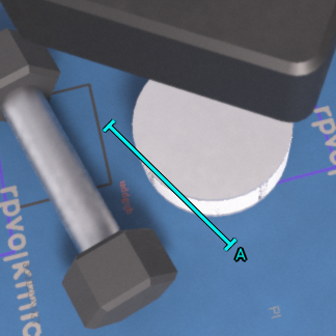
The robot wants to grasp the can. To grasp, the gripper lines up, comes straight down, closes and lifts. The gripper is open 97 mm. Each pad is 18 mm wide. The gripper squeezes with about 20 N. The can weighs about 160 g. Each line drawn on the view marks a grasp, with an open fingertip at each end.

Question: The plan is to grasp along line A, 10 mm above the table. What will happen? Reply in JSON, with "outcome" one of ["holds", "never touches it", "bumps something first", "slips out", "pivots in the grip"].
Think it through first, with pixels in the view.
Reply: Open fingertips: (109, 125) and (230, 244)
Way in: clear.
The fingers overlap it by 25 mm from their tips.
They meet a corner or a slope.
That's too steep for friction to hold.
Answer: {"outcome": "slips out"}
